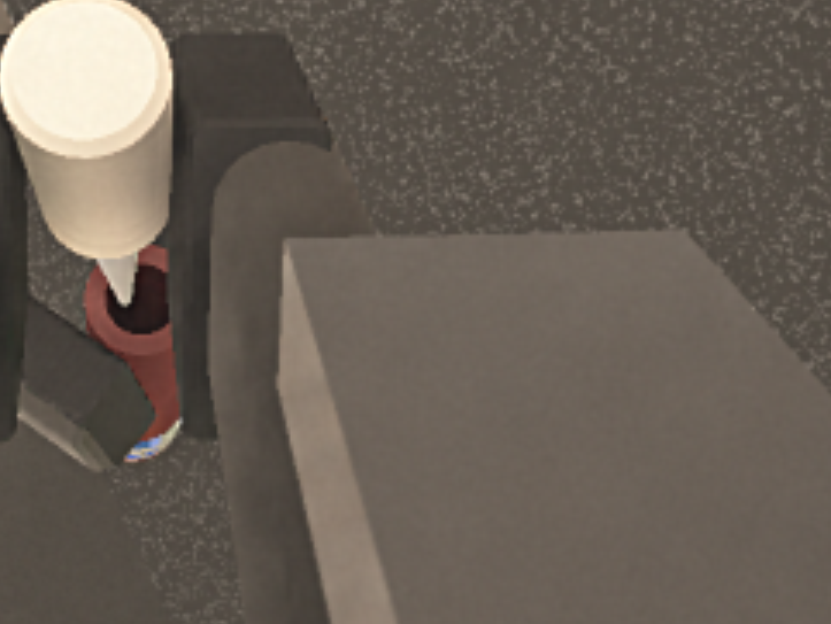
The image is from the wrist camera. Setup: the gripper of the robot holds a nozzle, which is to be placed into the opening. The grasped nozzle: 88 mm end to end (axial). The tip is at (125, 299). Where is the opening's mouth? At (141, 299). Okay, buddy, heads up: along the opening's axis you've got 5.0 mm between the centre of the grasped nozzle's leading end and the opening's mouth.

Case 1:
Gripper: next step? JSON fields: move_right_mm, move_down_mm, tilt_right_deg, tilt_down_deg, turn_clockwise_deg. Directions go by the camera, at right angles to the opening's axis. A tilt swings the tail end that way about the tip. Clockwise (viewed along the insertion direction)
{"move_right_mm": 2.1, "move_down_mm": -1.1, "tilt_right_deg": 2, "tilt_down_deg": -2, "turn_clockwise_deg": 0}
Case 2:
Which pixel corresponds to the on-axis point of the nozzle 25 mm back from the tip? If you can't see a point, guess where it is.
(117, 257)
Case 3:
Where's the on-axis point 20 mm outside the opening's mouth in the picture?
(144, 261)
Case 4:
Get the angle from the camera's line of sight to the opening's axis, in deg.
12.3°
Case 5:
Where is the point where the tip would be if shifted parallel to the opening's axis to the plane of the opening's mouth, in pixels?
(124, 307)
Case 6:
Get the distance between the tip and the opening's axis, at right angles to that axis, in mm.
2.4 mm
